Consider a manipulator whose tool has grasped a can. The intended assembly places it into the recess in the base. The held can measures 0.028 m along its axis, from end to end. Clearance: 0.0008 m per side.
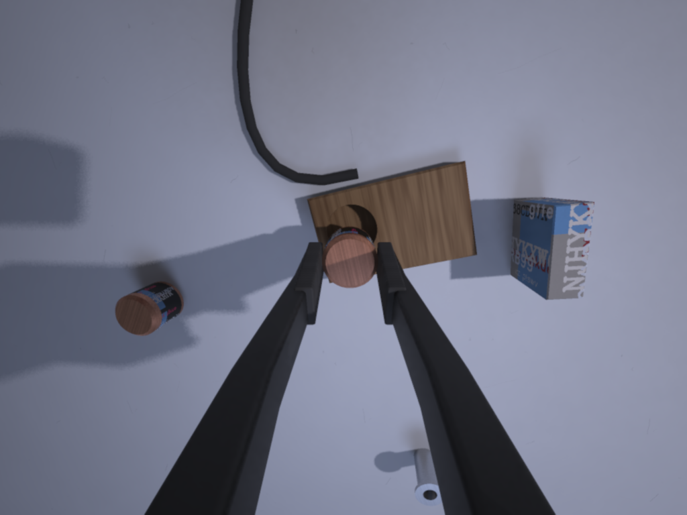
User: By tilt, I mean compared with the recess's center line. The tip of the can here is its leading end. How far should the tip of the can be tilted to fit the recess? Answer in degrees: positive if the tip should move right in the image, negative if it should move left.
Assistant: +5°
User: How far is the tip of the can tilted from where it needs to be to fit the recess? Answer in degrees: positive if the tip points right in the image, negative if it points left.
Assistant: -5°
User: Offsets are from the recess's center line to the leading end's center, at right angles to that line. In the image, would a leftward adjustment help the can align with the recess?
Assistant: No
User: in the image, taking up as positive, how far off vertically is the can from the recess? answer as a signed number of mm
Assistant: -11.1 mm
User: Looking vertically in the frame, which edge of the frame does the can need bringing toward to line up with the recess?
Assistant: The top edge
